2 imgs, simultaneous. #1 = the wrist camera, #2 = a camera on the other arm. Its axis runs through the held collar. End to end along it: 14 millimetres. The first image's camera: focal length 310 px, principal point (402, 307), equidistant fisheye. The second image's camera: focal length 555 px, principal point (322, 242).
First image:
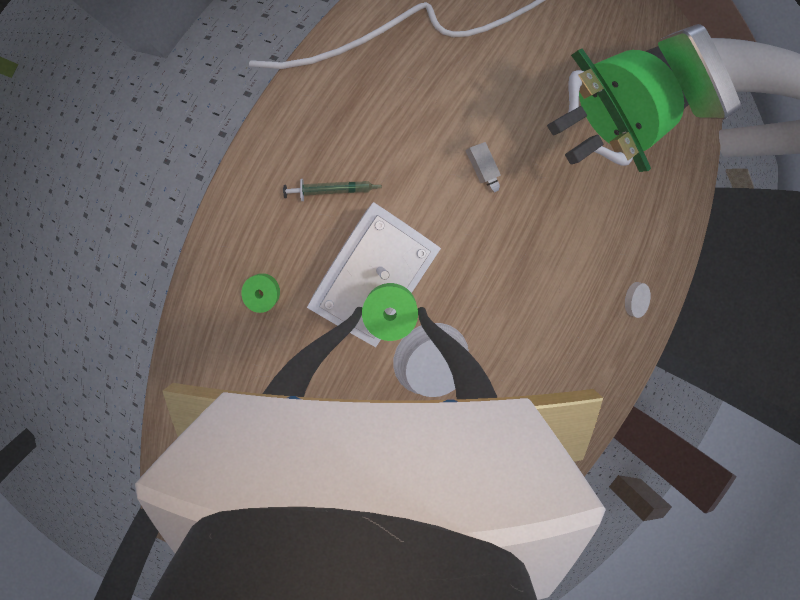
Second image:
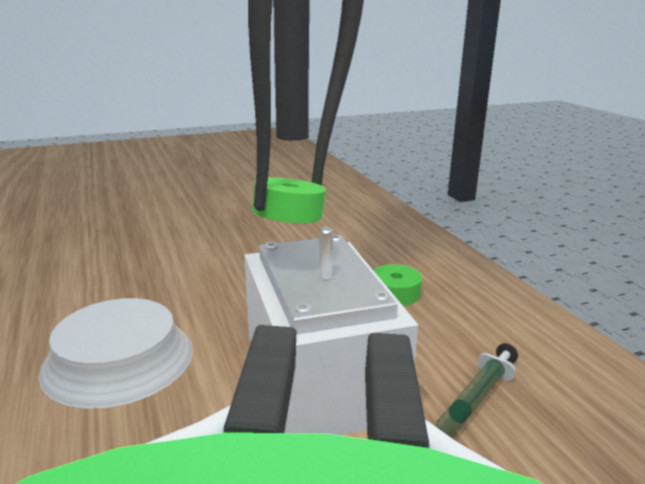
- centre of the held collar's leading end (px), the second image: (287, 213)
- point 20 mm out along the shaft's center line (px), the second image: (326, 187)
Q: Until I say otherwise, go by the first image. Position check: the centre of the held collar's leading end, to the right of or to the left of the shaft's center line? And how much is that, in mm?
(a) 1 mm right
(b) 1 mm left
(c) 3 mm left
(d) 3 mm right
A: d
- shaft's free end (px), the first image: (384, 275)
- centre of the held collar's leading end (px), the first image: (390, 308)
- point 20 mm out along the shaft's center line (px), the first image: (389, 279)
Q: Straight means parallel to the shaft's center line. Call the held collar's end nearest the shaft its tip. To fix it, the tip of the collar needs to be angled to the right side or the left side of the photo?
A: It needs to be angled to the left side.
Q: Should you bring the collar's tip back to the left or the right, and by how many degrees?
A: The left, 10°
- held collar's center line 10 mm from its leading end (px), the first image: (390, 312)
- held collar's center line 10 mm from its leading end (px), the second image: (289, 193)
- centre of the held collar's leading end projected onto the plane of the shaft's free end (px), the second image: (287, 219)
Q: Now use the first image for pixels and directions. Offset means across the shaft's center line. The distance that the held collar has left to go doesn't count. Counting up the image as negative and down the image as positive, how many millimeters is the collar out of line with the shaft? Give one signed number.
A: +21 mm
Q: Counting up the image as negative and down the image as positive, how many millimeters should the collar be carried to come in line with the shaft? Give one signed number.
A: -21 mm
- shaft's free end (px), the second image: (326, 229)
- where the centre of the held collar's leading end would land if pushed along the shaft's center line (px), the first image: (389, 307)
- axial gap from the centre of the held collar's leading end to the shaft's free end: 3 mm
